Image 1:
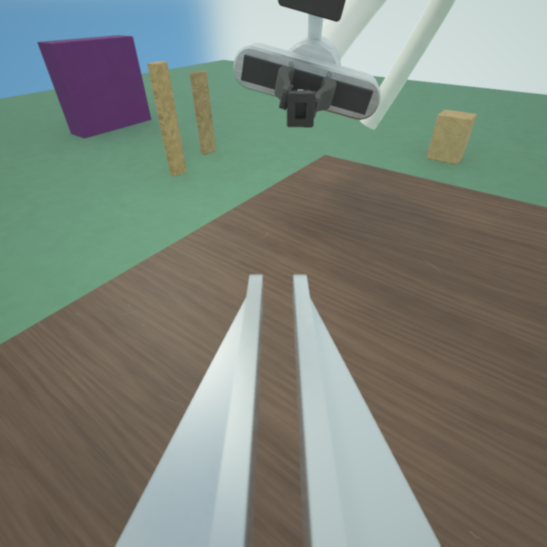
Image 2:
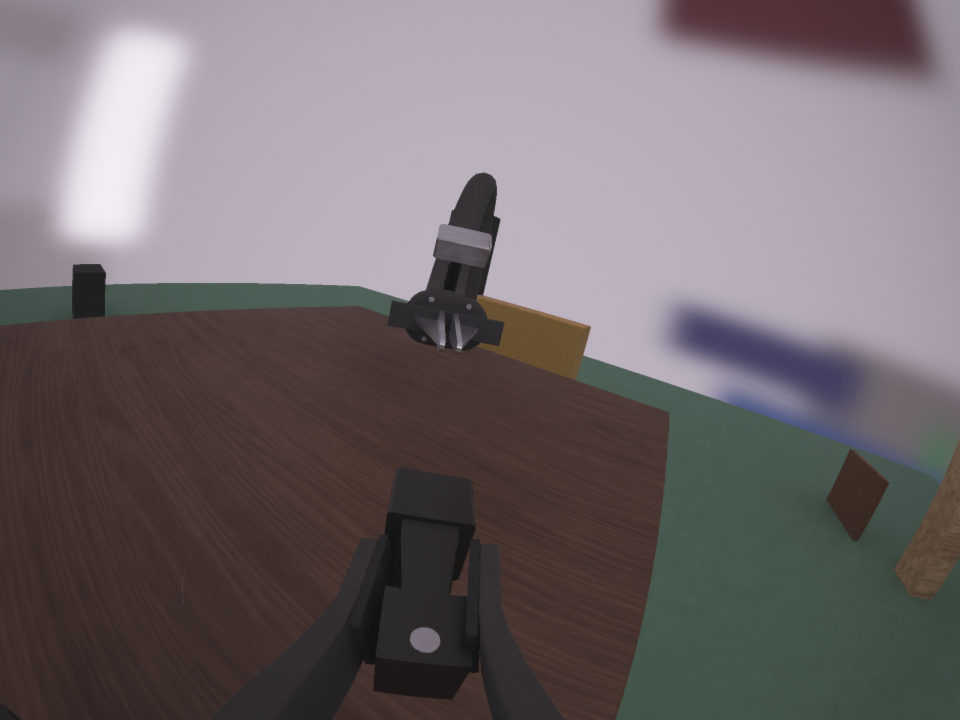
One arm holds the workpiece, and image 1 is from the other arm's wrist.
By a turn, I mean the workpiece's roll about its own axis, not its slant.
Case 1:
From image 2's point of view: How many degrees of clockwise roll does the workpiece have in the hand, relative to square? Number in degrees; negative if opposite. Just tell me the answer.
13

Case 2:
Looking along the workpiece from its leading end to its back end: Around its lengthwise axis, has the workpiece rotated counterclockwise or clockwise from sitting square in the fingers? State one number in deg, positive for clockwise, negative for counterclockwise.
-13

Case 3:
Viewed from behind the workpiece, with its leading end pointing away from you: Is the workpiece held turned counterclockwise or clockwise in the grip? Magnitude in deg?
Clockwise, 13 degrees

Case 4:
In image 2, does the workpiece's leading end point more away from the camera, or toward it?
Away

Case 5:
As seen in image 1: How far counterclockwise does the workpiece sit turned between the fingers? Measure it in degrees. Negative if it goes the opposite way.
13

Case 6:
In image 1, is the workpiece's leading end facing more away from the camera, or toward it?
Toward
